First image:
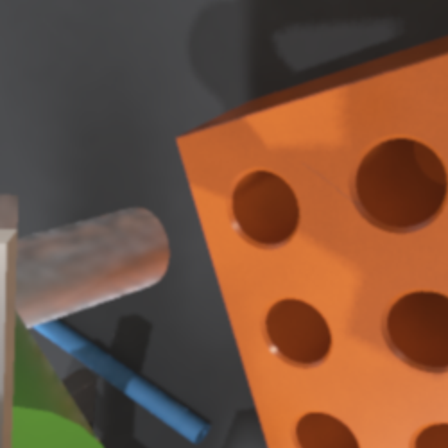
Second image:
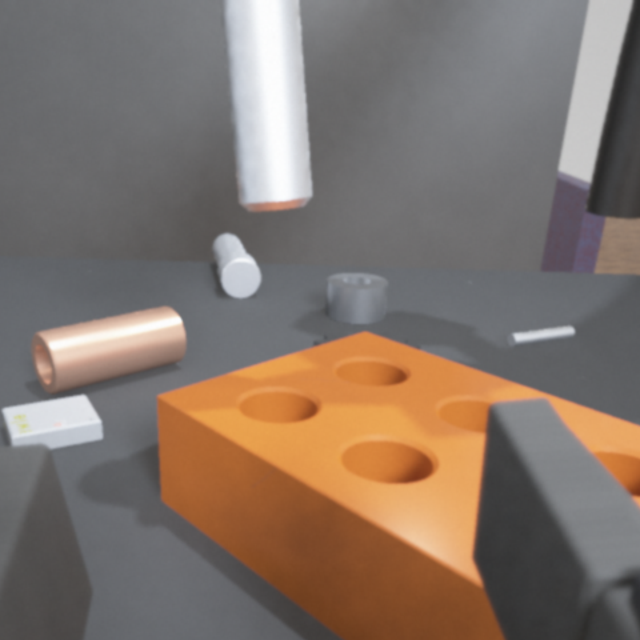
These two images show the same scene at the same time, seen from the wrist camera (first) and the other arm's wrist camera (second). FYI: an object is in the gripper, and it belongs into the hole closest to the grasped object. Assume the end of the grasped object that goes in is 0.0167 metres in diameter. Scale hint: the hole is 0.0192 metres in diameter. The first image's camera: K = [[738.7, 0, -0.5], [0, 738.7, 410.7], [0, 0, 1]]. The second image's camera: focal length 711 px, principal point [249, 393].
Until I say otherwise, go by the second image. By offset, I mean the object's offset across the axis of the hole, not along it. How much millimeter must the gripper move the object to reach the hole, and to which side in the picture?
1.8 mm to the right
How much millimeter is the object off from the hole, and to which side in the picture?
1.8 mm to the left
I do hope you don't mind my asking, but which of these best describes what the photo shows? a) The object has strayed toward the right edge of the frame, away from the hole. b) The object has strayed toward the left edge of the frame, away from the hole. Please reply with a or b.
b
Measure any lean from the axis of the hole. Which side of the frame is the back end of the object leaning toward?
Left
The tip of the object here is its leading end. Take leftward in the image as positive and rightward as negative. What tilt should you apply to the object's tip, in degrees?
6.5°
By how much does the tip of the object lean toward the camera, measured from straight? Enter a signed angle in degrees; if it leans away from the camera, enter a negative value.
7.6°
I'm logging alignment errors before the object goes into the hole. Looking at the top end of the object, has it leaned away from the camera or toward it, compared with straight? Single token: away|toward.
away
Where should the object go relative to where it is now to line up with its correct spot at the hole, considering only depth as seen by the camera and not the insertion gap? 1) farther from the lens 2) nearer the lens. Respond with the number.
2
